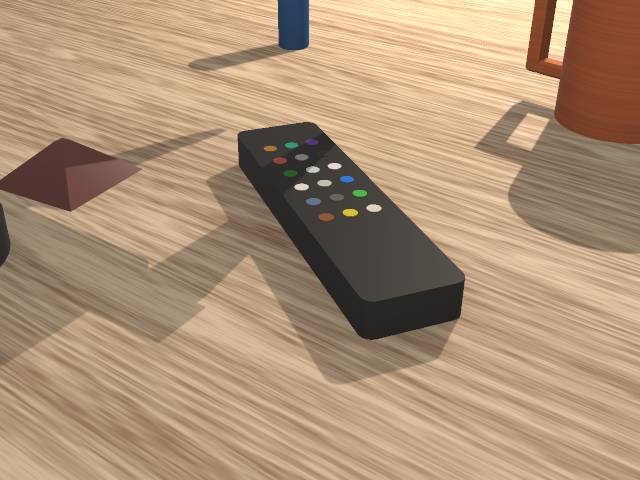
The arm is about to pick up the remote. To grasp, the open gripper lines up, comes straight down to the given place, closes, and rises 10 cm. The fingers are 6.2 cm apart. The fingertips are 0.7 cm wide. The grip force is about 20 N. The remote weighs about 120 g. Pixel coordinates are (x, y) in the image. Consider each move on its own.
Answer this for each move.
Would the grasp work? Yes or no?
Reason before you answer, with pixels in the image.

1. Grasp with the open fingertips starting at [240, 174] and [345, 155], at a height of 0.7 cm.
Way in: clear.
The fingers overlap it by 1.2 cm from their tips.
Width at the pads: 4.6 cm
Once gripped, the pads press on it head-on.
Weight: about 120 g
Center of mass: [333, 211], 6.0 cm horizontally from the middle of where it's gripped
The pads can hold that.
Answer: Yes

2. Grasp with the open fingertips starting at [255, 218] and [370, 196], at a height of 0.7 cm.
Way in: clear.
The fingers overlap it by 1.2 cm from their tips.
Width at the pads: 4.6 cm
Once gripped, the pads press on it head-on.
Weight: about 120 g
Center of mass: [333, 211], 1.2 cm horizontally from the middle of where it's gripped
The pads can hold that.
Answer: Yes
